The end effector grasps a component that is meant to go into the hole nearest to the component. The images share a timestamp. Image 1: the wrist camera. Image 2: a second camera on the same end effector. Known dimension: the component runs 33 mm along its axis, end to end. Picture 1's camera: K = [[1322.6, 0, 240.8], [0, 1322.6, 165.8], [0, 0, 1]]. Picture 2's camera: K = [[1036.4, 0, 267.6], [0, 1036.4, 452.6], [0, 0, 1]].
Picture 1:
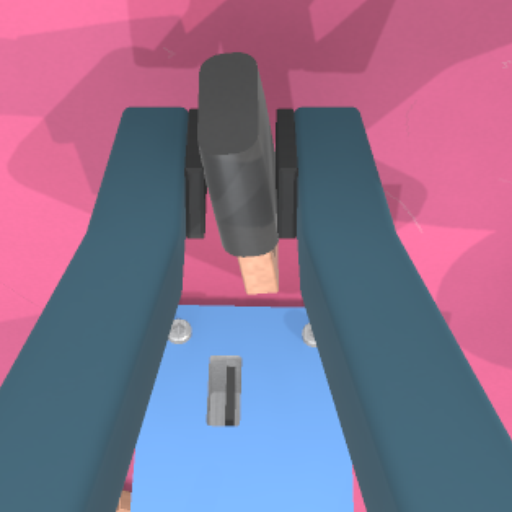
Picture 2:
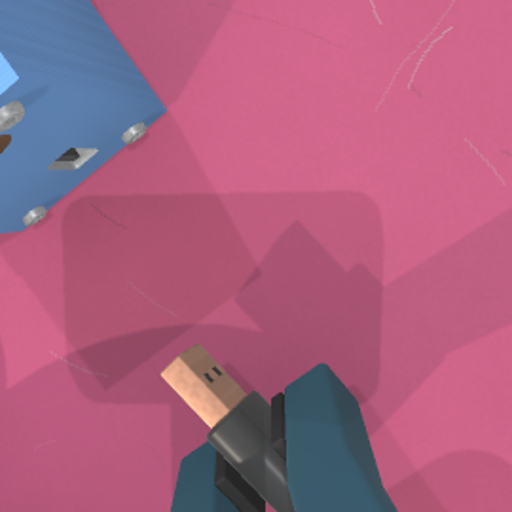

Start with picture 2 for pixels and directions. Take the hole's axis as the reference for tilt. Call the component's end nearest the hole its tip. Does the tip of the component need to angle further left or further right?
Further right
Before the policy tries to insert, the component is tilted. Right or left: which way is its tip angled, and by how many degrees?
Left, 7.5 degrees
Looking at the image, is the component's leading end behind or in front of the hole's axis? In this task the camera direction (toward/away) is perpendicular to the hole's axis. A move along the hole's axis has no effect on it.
Behind
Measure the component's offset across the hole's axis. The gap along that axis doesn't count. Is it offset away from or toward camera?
Away
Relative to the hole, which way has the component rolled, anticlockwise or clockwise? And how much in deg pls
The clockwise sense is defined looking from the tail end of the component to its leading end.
Anticlockwise, 1.5°
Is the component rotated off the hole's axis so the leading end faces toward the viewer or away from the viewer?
Away
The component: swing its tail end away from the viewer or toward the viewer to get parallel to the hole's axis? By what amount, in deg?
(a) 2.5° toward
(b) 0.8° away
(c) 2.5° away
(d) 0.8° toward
c
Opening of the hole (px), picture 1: [224, 390]
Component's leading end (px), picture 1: [262, 258]
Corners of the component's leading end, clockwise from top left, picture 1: [246, 225], [277, 222], [279, 293], [246, 295]
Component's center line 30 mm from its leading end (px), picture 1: [231, 116]
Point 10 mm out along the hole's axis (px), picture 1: [223, 357]
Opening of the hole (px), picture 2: [73, 159]
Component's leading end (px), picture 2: [179, 357]
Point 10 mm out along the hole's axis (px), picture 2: [112, 212]
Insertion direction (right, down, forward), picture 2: [-0.58, -0.81, -0.10]
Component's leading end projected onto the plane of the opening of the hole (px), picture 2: [50, 180]
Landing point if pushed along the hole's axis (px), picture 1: [259, 382]
